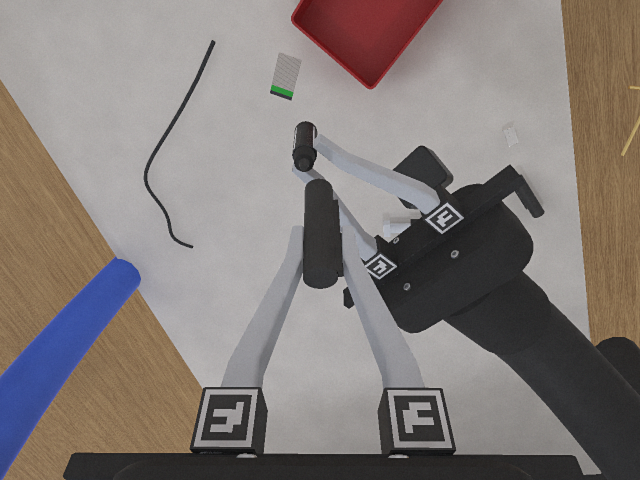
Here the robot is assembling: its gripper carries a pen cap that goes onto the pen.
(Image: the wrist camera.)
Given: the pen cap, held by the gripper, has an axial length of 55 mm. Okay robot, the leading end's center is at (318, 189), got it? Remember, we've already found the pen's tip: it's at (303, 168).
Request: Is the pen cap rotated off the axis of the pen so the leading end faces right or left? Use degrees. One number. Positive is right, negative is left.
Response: -1

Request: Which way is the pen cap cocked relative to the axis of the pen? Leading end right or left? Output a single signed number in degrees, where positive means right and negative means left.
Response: -1

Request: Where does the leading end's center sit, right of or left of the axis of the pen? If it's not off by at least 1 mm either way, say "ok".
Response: Right

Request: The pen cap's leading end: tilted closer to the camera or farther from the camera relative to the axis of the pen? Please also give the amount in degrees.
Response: Closer, 7°

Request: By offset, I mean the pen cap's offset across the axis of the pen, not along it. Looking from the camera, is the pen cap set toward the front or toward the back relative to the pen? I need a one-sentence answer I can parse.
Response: It is set toward the back.

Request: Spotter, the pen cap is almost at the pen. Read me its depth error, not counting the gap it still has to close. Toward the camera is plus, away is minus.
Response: -11.0 mm
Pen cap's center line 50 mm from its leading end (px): (320, 268)
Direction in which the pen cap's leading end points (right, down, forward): [-0.01, -0.73, 0.69]
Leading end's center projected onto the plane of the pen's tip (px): (318, 188)
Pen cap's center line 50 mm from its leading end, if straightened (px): (318, 256)
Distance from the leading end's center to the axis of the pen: 13.4 mm
